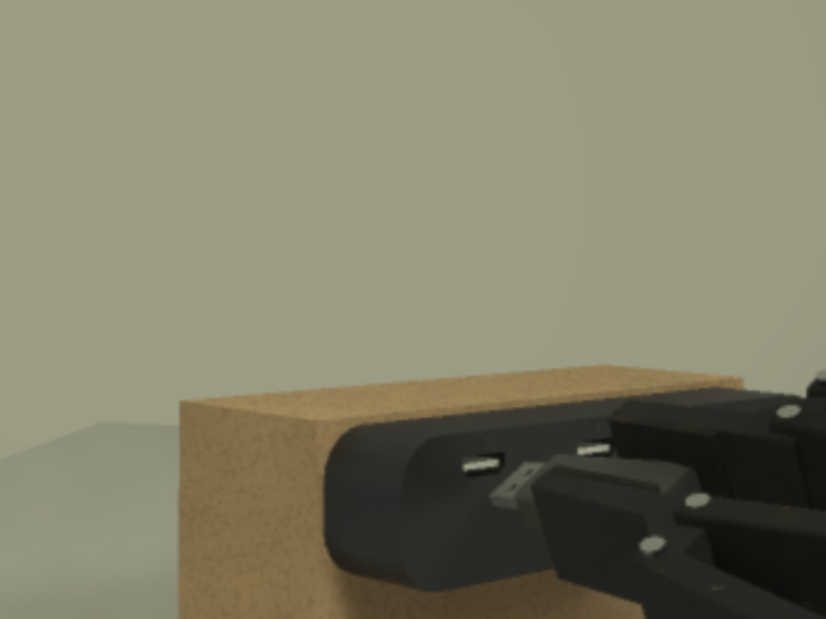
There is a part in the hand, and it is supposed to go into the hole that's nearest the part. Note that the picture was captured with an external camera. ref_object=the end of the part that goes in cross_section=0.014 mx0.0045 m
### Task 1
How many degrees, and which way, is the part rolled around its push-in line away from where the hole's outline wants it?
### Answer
26° counterclockwise.
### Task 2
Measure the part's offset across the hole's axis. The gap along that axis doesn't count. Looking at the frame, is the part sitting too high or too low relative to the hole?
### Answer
Too low
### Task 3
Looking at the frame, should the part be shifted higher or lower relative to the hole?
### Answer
Higher
